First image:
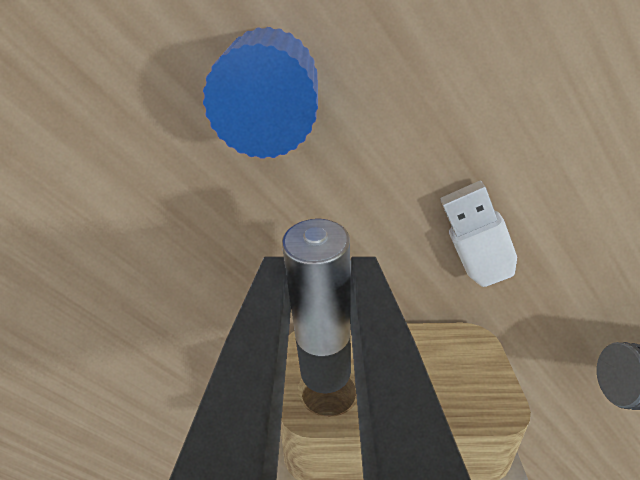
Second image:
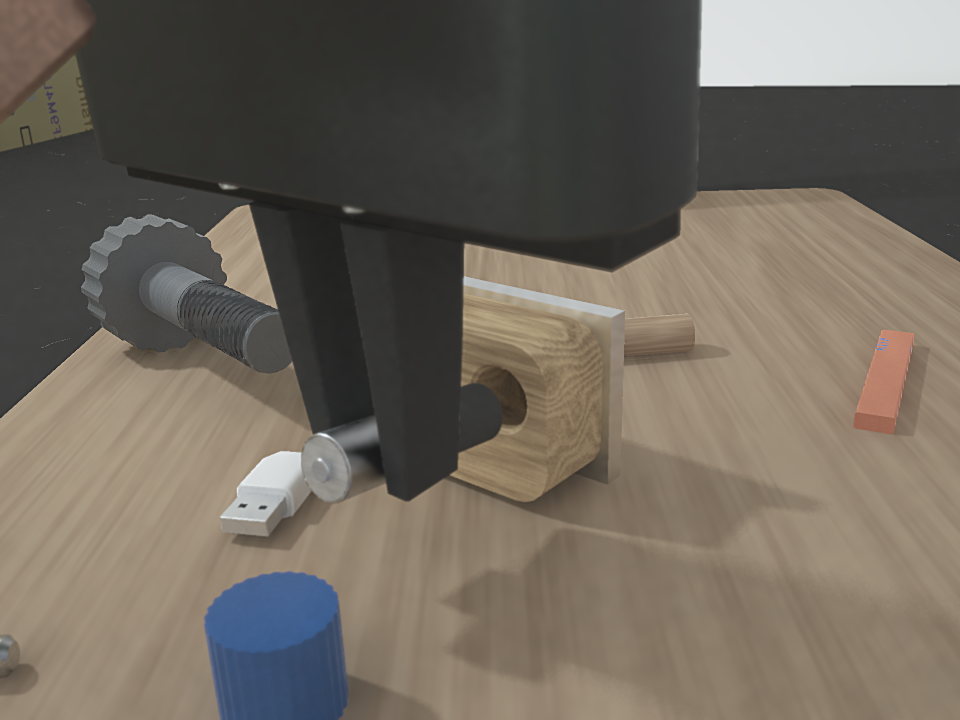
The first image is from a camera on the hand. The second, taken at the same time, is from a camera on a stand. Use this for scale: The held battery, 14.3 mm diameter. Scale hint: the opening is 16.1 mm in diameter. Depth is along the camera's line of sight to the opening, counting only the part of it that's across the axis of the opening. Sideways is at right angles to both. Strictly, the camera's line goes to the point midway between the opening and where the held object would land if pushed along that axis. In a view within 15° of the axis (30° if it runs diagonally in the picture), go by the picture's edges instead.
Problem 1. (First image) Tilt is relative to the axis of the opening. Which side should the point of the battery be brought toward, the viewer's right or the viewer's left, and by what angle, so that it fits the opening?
The viewer's left, 2°
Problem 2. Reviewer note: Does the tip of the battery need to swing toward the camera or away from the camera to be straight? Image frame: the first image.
The tip needs to swing 8° toward the camera.
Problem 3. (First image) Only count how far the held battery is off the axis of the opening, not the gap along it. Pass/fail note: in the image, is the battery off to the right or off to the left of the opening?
Off to the left
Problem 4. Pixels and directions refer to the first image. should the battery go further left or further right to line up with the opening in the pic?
further right
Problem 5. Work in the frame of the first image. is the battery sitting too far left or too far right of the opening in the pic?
too far left
